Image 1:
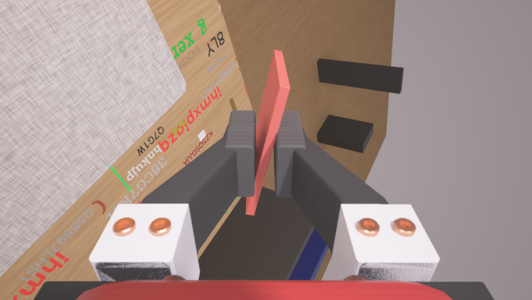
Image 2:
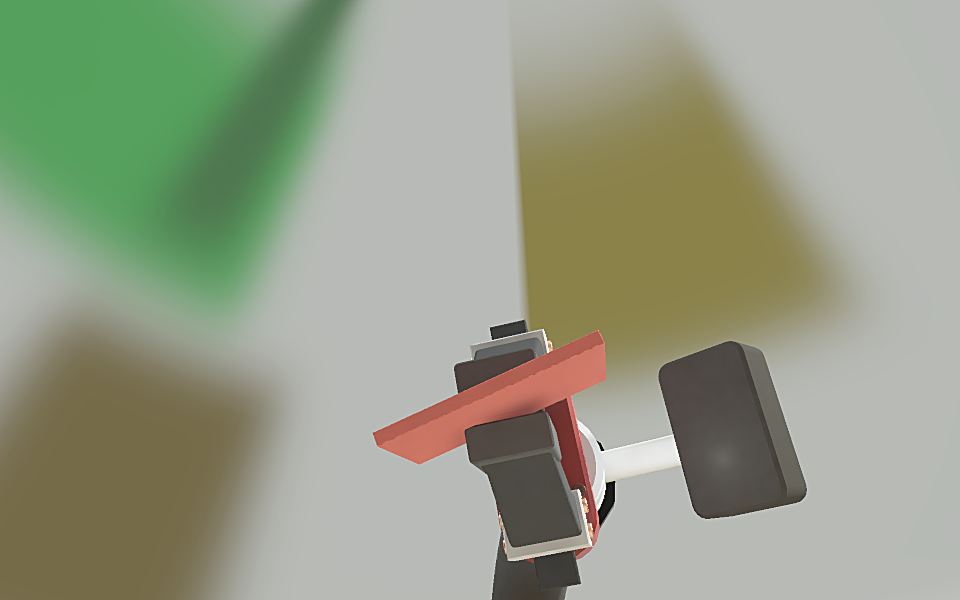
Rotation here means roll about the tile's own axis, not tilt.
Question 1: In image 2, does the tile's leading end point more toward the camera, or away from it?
toward

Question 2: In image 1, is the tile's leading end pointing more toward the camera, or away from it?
away

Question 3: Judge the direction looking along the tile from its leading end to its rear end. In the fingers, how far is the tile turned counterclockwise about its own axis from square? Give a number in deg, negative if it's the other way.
+13

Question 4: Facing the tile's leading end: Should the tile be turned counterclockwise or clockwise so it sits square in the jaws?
clockwise

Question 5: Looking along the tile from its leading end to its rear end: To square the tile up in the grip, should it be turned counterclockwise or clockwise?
clockwise
